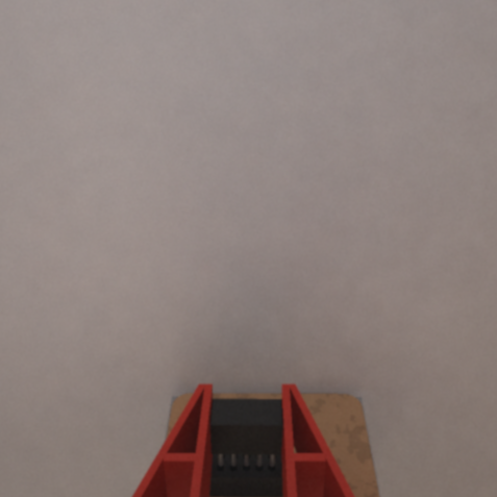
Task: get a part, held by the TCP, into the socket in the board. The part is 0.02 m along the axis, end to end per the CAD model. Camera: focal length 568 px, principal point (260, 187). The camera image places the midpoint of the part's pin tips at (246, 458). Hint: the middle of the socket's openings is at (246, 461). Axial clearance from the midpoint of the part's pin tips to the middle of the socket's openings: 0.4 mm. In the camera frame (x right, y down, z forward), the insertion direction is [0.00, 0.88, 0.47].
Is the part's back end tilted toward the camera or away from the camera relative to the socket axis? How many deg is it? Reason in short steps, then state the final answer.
Leading end at (246, 458)
20 mm back along its center line: (246, 411)
If it were straight, that would be at (246, 407)
The difference has a component of 3.9 px toward the camera
At about 3.16 px/mm, that's 3.9 / 3.16 = 1.2 mm
Its back end leans asin(1.2 / 20) = 3° that way, so its leading end points away from the camera
So: Toward, 3°
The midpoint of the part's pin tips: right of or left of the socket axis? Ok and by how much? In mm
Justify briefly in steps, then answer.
Leading end at (246, 458), socket at (246, 461)
Gap along the axis ≈ 0.4 mm
Pushed straight in, it lands at (246, 458)
Its miss has a component of 0.3 px right
Scale that way ≈ 3.63 px/mm
Offset = 0.3 / 3.63 = 0.1 mm
So: Right, 0.1 mm
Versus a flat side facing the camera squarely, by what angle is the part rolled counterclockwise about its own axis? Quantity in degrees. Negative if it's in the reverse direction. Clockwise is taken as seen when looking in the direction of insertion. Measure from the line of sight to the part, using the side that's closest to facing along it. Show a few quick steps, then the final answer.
Across its leading end, its midline runs from (218, 457) to (274, 458)
Square to the camera, that would run from (218, 458) to (274, 457)
So it's rolled about 1° clockwise
So: -1
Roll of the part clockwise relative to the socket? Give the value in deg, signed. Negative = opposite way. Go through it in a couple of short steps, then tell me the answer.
Across its leading end, its midline runs from (218, 457) to (274, 458)
Matched to the socket, that would run from (218, 457) to (274, 458)
So it's rolled about 0°
So: 0
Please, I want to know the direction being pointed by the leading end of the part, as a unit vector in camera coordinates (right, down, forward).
[-0.02, 0.85, 0.52]
